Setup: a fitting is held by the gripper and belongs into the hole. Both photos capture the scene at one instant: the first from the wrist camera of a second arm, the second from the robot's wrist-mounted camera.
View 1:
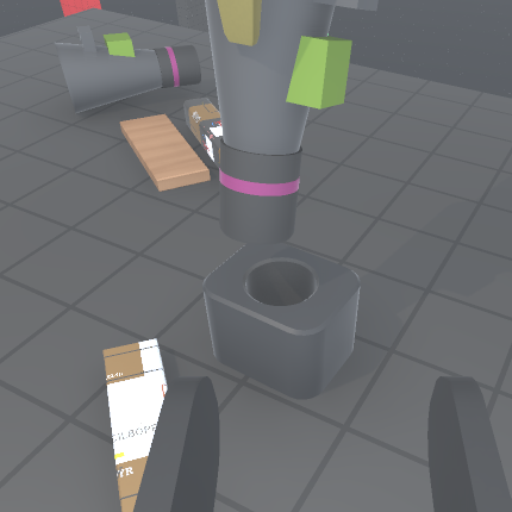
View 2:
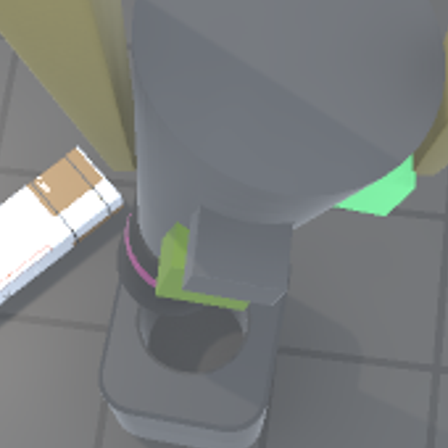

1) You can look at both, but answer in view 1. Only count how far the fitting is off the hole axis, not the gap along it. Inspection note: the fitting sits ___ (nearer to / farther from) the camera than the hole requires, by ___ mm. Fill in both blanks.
Nearer to, 1 mm
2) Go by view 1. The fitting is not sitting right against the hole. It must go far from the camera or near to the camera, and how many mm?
Far from the camera, by 1 mm.
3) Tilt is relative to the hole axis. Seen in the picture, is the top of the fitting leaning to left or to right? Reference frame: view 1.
right
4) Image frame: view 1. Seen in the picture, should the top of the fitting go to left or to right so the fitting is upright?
left
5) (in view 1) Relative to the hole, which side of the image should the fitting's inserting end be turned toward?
Right
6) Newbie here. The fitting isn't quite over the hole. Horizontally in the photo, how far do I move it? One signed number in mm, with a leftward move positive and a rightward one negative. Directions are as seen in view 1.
-7 mm
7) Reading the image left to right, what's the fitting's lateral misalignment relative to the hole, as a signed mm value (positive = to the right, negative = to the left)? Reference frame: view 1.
-7 mm
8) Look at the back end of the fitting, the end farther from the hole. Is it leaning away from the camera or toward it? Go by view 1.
Away
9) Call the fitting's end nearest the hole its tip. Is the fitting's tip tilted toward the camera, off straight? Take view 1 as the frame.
Yes.
